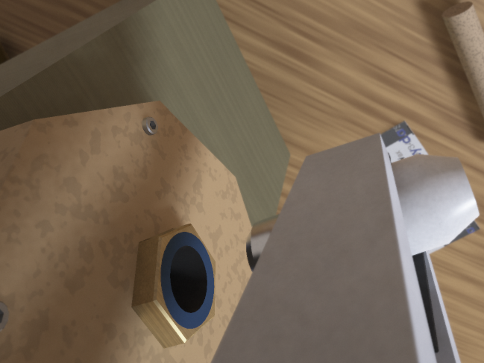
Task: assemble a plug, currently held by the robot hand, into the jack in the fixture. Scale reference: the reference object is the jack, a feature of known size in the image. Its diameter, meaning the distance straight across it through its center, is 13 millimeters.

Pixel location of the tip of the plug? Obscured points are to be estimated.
(256, 256)
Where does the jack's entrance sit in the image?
(189, 278)
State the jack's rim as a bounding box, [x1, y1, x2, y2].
[169, 245, 206, 313]
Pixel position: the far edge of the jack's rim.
(206, 273)
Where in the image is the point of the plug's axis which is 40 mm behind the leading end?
(451, 191)
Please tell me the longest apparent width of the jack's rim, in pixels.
67 px
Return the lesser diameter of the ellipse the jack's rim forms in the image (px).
37 px
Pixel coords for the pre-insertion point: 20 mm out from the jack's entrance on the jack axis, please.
(280, 253)
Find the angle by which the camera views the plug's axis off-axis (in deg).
68°
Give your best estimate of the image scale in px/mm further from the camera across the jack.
2.8
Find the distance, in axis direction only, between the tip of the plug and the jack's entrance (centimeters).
1.6 cm
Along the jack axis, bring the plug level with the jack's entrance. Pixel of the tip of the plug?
(182, 276)
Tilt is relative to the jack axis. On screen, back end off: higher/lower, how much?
Higher, 3°
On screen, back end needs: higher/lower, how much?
Lower, 3°
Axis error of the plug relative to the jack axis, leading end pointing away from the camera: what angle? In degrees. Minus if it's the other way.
-3
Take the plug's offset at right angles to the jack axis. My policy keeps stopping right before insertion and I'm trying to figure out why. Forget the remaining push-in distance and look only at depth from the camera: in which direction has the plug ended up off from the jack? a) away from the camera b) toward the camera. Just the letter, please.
b
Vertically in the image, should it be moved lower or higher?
Lower
